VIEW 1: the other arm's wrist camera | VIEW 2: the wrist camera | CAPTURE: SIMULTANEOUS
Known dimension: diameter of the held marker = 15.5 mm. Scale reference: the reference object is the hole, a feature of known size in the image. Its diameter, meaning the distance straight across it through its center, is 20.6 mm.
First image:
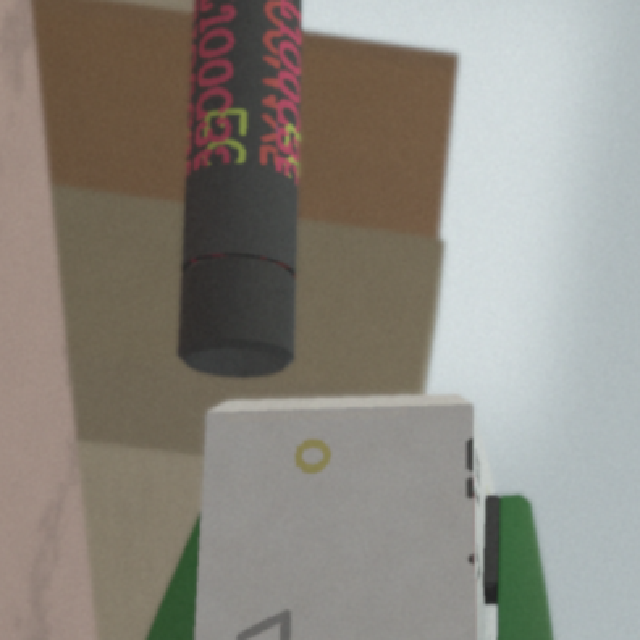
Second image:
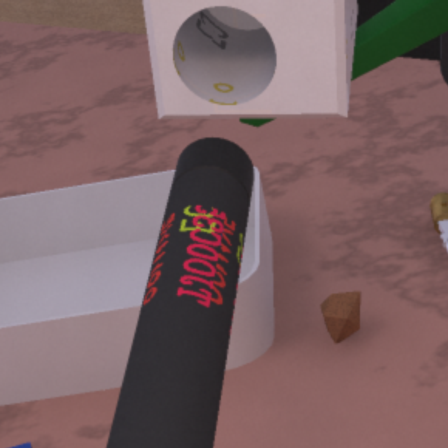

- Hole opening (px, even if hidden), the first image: [364, 446]
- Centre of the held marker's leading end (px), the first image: [236, 363]
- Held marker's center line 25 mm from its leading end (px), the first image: [242, 194]
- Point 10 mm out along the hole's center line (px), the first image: [365, 373]
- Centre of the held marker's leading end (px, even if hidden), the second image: [215, 169]
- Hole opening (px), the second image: [224, 57]
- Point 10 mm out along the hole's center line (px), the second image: [218, 79]
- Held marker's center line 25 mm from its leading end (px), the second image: [202, 239]
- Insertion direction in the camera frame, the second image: [0.07, -0.65, 0.75]
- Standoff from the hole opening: 12.6 mm
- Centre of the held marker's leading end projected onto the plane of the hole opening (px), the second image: [223, 139]
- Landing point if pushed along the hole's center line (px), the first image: [232, 453]

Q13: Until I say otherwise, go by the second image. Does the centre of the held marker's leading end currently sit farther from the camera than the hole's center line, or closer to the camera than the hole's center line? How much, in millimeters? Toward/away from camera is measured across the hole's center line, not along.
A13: 17.5 mm farther

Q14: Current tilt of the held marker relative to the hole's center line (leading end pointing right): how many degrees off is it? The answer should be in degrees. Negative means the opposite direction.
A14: -1.4

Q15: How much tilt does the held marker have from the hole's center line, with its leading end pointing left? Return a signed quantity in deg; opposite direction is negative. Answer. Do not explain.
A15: 1.4
